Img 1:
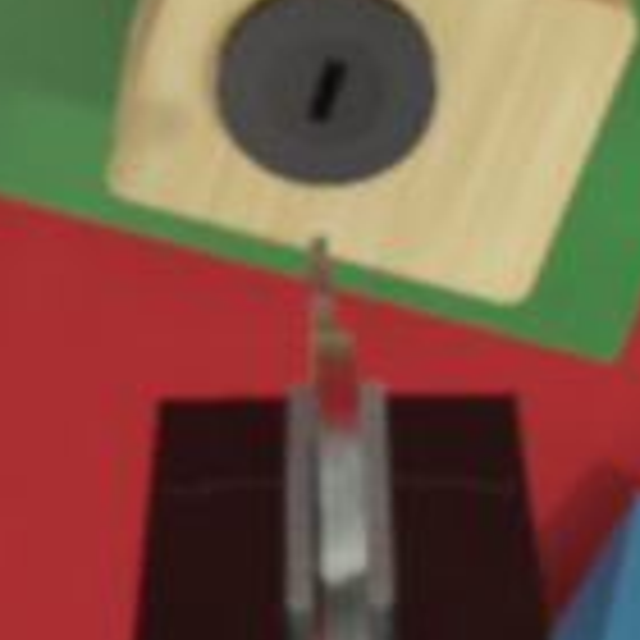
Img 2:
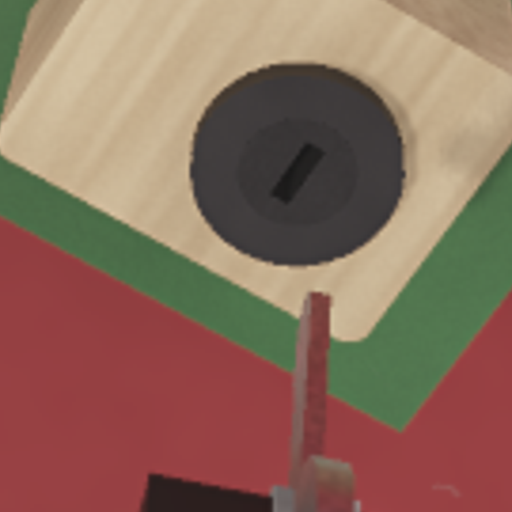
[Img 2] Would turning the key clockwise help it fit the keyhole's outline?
Yes.
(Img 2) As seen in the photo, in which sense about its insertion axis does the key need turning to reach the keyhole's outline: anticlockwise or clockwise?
clockwise
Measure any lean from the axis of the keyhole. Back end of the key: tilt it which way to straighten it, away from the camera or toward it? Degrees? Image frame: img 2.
Toward the camera, 5°
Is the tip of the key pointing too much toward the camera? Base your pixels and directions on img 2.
Yes
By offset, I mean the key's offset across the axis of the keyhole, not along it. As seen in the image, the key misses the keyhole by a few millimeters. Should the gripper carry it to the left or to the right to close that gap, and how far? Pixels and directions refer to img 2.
To the left, 1 mm
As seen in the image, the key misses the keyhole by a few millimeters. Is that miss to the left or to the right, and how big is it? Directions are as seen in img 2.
To the right, 1 mm
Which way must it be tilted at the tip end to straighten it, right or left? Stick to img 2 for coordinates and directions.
left
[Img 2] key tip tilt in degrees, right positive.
3
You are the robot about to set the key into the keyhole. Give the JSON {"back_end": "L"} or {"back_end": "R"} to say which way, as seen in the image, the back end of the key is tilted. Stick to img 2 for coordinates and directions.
{"back_end": "L"}
